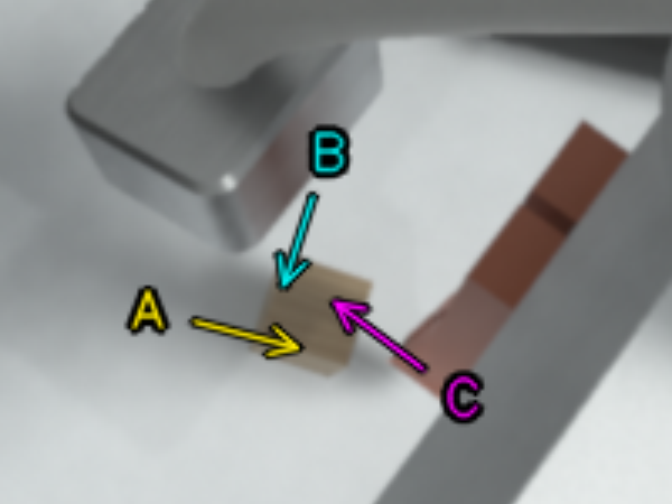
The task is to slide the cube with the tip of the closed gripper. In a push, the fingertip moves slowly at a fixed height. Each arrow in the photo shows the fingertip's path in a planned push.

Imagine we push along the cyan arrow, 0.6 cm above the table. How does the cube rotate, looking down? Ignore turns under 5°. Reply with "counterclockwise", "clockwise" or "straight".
counterclockwise
